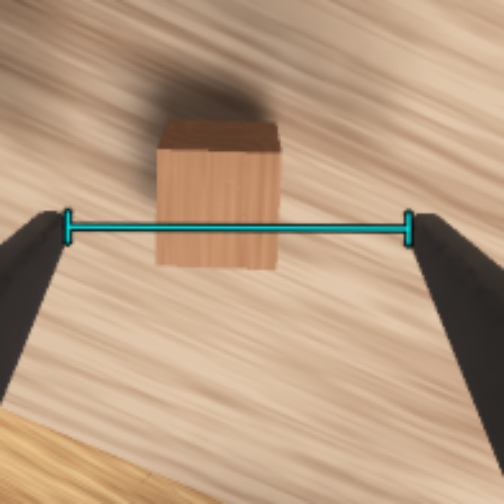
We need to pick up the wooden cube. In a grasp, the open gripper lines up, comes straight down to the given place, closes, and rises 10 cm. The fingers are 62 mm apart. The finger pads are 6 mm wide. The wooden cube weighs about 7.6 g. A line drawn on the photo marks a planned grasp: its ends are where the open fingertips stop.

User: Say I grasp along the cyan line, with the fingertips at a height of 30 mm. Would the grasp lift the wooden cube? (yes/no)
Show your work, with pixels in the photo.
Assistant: Open fingertips: (67, 226) and (408, 228)
Way in: clear.
Between the pads: nothing. They close 6 mm short of it.
Answer: no
